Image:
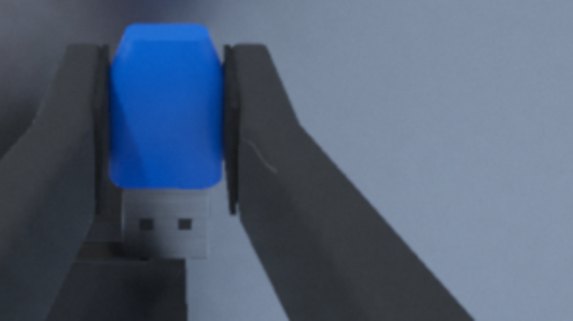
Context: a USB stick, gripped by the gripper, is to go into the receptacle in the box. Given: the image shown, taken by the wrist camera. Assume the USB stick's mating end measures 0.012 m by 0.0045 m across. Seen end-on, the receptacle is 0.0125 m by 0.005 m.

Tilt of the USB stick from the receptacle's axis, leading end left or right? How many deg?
0°

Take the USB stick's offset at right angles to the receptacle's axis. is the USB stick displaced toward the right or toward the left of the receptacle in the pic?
toward the right

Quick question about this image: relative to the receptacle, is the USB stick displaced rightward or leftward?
It's displaced rightward.

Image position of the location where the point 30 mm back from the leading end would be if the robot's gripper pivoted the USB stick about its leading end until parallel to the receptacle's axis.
x=166, y=53

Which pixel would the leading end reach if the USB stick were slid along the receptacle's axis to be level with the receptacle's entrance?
x=165, y=268

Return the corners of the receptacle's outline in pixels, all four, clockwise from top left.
x=65, y=242, x=150, y=242, x=149, y=261, x=62, y=261

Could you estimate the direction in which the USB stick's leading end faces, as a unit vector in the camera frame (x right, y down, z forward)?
[-0.01, 0.94, 0.33]

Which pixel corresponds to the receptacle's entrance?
x=106, y=251

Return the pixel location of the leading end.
x=165, y=250

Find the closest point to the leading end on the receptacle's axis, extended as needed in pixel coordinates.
x=106, y=234

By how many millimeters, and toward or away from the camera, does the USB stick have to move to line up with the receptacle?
4 mm away from the camera.

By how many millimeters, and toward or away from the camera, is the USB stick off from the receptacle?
4 mm toward the camera.

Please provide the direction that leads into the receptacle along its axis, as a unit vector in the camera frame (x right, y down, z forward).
[0.00, 0.95, 0.30]
